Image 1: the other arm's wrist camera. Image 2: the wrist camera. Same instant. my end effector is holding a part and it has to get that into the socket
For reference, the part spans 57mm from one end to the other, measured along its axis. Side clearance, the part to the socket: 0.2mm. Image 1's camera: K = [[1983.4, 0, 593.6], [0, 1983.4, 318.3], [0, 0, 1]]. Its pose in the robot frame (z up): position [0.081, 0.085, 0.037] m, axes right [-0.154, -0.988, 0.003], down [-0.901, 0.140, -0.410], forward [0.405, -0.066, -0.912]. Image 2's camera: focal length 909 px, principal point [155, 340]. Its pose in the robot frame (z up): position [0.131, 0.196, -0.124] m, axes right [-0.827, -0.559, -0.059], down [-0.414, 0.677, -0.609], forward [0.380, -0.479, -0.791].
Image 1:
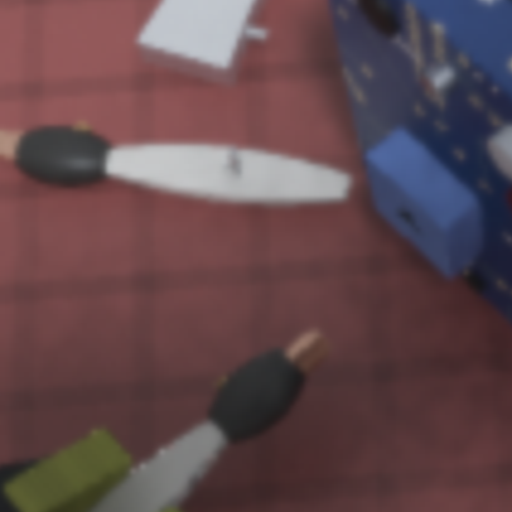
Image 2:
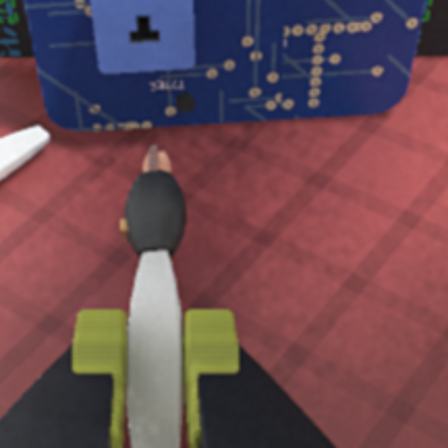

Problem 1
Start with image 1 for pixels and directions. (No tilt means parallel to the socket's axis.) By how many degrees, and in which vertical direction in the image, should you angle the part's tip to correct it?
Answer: 3° down
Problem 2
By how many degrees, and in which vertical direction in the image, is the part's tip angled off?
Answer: 3° up
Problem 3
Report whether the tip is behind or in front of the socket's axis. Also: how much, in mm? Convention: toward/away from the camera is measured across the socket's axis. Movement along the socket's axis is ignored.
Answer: 9 mm behind
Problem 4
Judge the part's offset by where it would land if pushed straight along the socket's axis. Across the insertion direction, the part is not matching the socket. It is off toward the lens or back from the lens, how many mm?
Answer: Back from the lens, 9 mm.
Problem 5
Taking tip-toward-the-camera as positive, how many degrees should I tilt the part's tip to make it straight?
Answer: -11 degrees
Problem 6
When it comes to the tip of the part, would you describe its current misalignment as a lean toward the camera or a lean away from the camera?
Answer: Toward
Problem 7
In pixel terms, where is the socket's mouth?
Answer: [408, 217]
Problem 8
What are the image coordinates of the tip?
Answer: [322, 335]
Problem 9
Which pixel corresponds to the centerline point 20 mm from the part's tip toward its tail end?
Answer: [217, 432]
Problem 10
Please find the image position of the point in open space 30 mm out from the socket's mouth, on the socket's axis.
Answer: [243, 353]
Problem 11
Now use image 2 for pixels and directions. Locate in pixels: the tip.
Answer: [155, 151]
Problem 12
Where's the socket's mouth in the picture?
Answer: [143, 29]
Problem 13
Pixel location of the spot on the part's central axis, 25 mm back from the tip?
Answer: [155, 284]
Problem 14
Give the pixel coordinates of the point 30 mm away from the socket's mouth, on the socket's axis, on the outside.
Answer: [146, 148]
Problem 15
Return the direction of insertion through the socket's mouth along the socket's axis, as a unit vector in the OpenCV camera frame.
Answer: [-0.02, -0.79, 0.61]
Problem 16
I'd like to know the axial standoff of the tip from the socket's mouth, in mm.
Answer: 18
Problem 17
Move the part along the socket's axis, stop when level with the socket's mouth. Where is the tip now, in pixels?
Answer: [153, 81]
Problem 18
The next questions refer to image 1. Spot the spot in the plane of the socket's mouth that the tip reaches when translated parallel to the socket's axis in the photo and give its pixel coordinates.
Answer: [418, 254]
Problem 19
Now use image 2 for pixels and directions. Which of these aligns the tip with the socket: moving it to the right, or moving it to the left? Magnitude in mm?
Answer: 1 mm left
